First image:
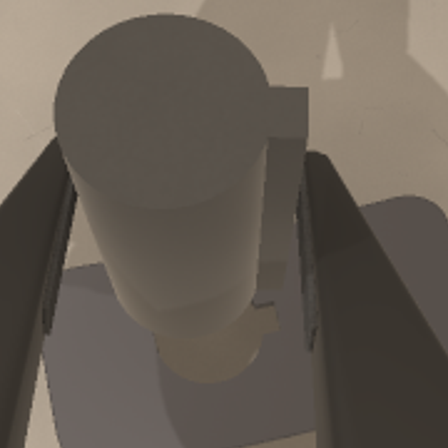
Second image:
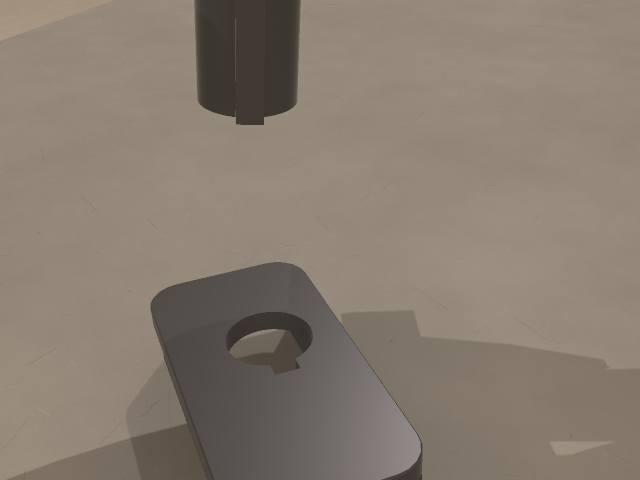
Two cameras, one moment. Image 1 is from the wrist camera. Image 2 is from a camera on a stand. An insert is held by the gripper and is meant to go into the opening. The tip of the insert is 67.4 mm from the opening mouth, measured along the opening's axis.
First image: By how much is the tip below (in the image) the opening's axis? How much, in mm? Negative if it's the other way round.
0
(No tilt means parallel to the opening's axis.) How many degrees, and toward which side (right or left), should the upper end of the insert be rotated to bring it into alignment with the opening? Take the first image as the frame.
2° to the left
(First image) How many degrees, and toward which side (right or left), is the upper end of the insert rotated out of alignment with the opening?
2° to the right
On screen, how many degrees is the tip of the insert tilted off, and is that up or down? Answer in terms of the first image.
5°, down
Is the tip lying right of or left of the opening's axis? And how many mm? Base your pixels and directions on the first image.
0 mm
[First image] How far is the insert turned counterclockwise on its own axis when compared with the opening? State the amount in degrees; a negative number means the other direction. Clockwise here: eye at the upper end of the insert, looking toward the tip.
-15
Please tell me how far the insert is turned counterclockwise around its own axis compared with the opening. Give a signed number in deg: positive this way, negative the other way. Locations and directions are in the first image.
-15
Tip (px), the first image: (184, 268)
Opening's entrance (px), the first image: (208, 330)
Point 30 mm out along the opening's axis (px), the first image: (200, 308)
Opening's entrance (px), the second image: (269, 337)
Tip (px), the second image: (247, 98)
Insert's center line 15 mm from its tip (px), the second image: (247, 32)
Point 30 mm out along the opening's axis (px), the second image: (260, 241)
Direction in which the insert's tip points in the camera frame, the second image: [-0.05, 0.85, 0.52]
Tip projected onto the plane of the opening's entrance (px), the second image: (268, 336)
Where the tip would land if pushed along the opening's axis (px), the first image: (206, 331)
